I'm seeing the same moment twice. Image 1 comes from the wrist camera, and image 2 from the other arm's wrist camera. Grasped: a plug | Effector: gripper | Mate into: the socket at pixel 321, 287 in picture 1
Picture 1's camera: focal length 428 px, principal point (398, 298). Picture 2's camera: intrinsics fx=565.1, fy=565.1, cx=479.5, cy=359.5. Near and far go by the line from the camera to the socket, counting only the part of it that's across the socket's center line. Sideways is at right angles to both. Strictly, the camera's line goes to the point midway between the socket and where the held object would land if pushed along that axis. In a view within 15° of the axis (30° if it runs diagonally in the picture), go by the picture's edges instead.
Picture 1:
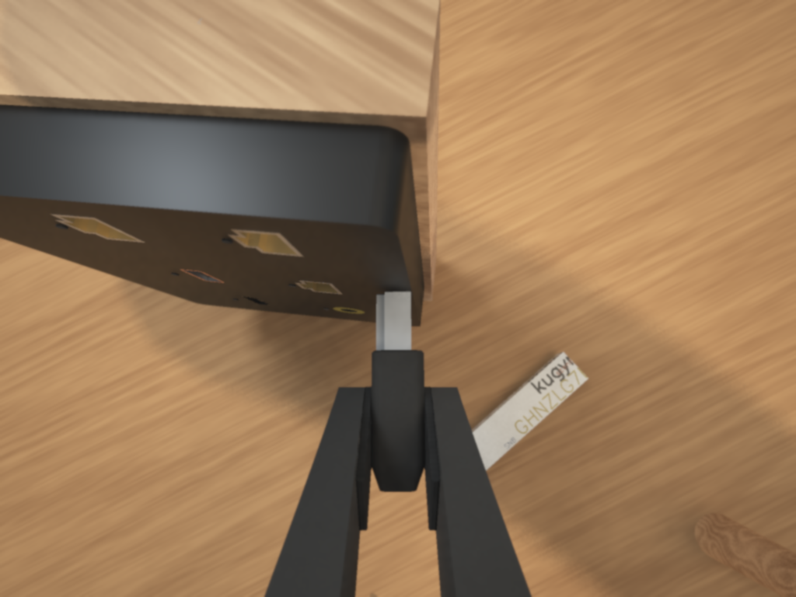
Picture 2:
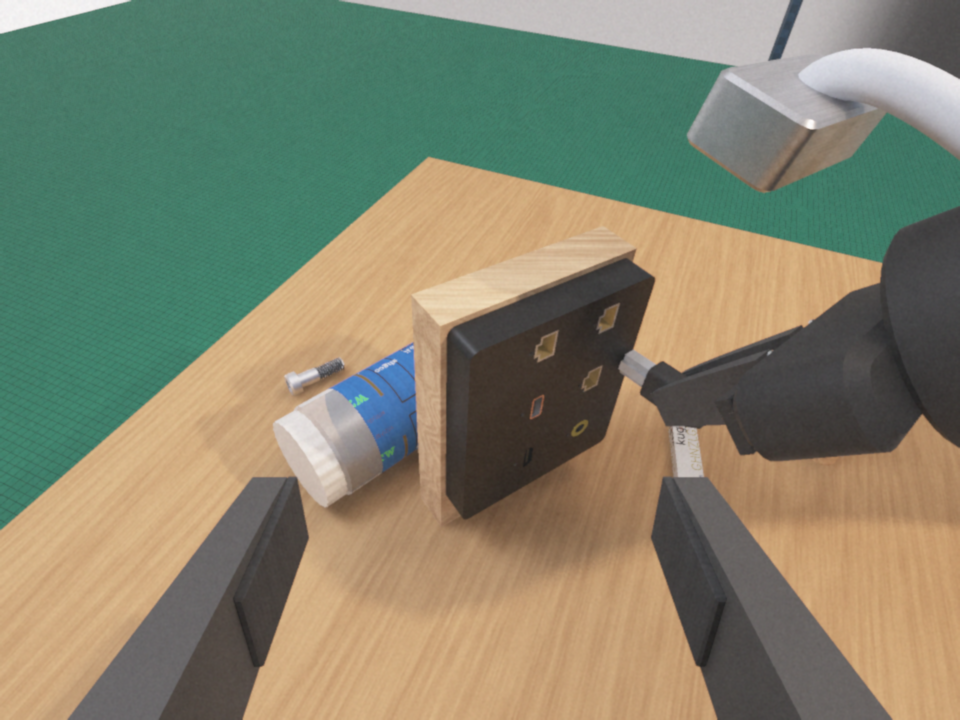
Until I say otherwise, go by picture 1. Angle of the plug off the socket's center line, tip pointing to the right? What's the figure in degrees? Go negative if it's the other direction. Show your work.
Tip at (397, 295)
30 mm back along its center line: (397, 412)
If it were straight, that would be at (384, 411)
The difference has a component of 13.4 px to the right
At about 3.95 px/mm, that's 13.4 / 3.95 = 3.4 mm
Its back end leans asin(3.4 / 30) = 7° that way, so its tip points to the left
So: -7
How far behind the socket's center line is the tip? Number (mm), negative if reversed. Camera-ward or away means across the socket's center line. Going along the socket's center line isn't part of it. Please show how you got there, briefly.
Picture 1: tip at (397, 295), socket at (321, 287)
Picture 2: tip at (626, 360), socket at (592, 378)
Let g be the gap along the axis, d the offset away from picture 1's camera, and s the offset to the right in picture 1
s ≈ 20.5 mm
In picture 1 it looks -0.8 mm out along the axis: 0.98 g + 0.18 d - 0.02 s = -0.8
In picture 2 it looks -17.6 mm across the axis (down is positive): 0.77 d - 0.63 s = -17.6
Solving: g = 0.7 mm, d = -6.1 mm
So: -6.1
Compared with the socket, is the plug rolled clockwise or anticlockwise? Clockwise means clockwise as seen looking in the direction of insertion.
Clockwise
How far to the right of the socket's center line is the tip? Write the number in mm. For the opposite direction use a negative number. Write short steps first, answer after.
Tip at (397, 295), socket at (321, 287)
Gap along the axis ≈ 0.6 mm
Pushed straight in, it lands at (397, 293)
Its miss has a component of 76.1 px to the right
Scale that way ≈ 3.71 px/mm
Offset = 76.1 / 3.71 = 20.5 mm
So: 20.5
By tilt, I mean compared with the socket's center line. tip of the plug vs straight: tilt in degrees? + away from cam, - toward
+2°
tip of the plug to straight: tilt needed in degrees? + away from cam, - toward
-2°
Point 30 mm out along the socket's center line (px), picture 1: (305, 398)
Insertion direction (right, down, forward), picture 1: [0.11, -0.98, 0.18]
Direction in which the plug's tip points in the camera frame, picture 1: [0.00, -0.98, 0.20]
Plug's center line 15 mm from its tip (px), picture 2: (650, 377)
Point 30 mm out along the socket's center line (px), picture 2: (637, 419)
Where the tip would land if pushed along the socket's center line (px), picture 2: (625, 359)
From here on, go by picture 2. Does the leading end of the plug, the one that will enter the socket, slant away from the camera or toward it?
toward
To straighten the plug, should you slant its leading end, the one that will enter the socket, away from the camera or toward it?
away
